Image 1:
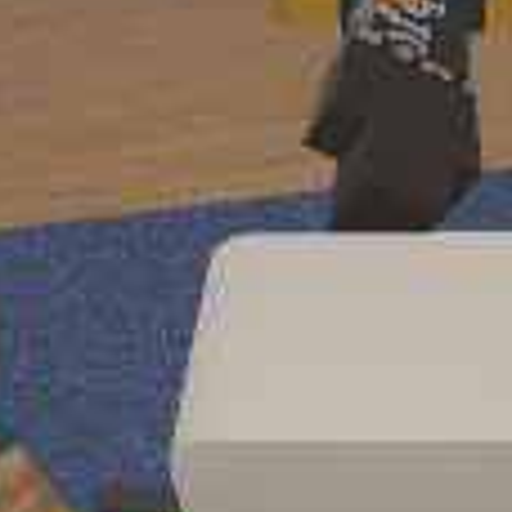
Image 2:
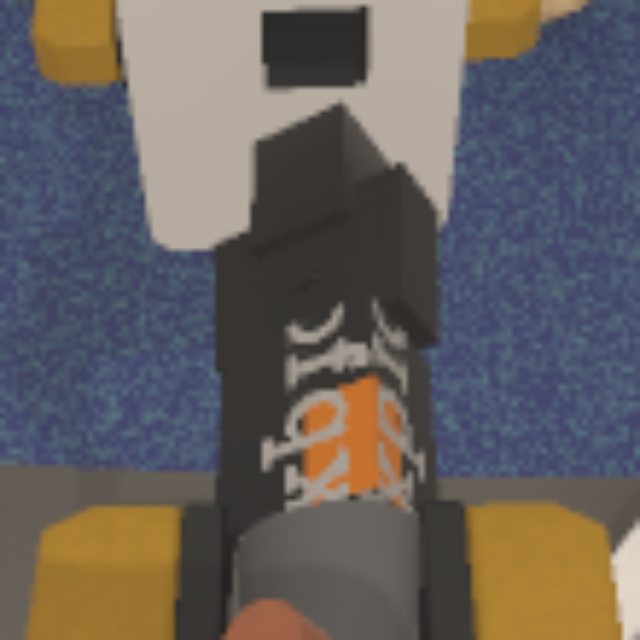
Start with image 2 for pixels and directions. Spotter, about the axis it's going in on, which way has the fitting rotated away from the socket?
Counterclockwise
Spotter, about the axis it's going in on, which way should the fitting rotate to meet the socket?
Clockwise
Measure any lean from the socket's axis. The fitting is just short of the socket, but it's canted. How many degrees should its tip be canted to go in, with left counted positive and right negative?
+3°
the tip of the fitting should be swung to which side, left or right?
left
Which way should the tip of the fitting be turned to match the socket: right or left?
Left
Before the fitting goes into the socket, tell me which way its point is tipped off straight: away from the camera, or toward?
Away
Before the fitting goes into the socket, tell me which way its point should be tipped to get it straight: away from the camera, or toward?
Toward
